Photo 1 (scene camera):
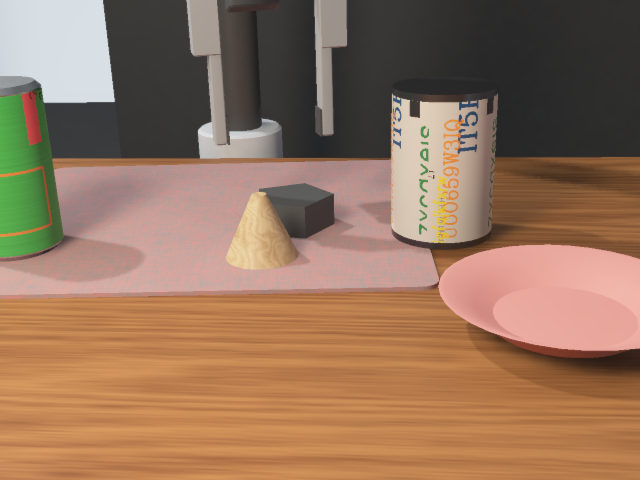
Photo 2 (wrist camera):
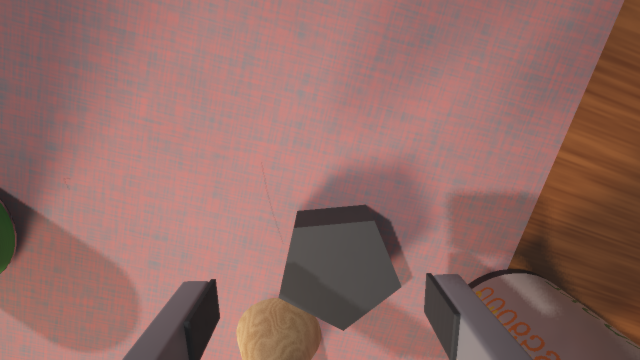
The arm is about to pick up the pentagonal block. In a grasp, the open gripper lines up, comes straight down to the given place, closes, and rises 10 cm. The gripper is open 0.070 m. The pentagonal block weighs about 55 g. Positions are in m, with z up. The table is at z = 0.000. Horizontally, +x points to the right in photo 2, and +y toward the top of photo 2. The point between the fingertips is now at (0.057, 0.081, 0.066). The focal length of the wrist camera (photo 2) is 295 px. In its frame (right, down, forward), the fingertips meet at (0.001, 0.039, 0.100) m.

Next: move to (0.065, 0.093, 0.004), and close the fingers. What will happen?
It's held firmly, and lifts cleanly.

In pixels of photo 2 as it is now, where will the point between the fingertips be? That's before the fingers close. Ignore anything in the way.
(335, 206)

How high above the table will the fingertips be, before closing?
0.004 m

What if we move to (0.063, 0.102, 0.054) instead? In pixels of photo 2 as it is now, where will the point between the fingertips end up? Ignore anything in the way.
(337, 225)

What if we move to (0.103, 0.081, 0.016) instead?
(410, 234)
